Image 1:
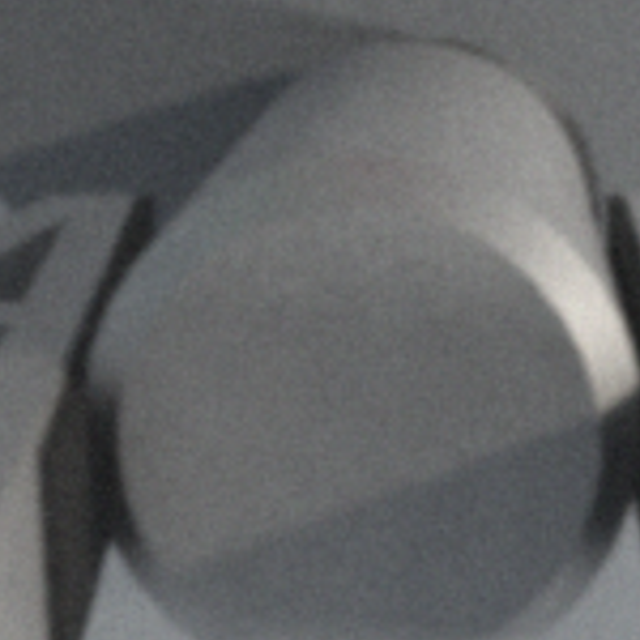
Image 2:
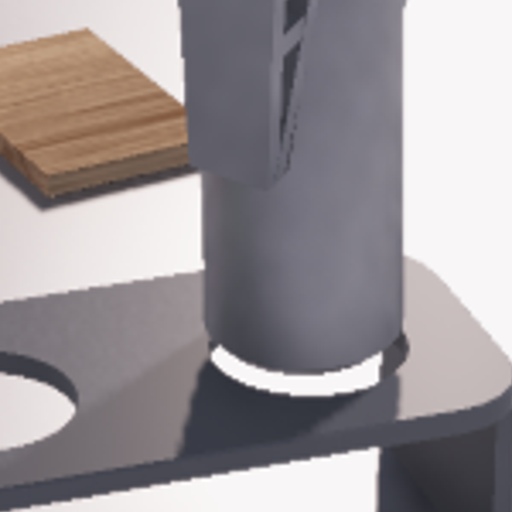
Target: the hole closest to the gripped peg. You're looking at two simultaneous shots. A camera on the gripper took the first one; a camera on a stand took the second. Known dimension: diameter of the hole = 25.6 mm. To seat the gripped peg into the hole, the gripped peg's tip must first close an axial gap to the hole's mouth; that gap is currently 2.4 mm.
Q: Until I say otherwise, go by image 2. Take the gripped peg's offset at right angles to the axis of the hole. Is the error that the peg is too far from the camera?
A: No
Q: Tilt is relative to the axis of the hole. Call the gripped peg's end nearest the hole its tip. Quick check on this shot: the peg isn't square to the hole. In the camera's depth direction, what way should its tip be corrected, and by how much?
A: Toward the camera, 2°
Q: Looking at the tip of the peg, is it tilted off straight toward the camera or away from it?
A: Away
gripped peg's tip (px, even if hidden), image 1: (408,217)
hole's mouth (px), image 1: (425,214)
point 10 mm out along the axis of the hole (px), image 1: (427,238)
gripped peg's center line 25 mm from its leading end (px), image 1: (394,282)
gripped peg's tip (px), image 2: (303,332)
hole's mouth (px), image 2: (308,345)
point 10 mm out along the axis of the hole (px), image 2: (309,276)
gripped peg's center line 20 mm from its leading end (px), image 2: (302,195)
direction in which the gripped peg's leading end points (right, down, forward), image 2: [0.06, 0.89, 0.46]
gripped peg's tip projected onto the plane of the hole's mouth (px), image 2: (303,349)
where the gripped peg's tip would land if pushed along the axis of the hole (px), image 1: (408,211)
